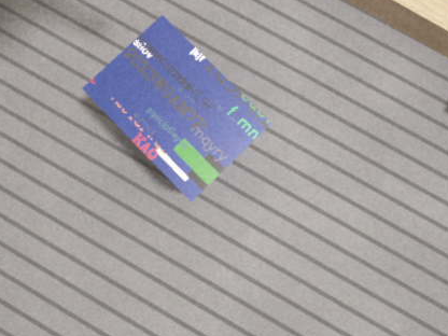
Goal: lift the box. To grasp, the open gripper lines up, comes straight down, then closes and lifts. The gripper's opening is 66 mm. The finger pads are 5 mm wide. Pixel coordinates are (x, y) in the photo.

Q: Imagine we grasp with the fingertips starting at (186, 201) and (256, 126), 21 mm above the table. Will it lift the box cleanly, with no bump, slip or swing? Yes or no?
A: Yes
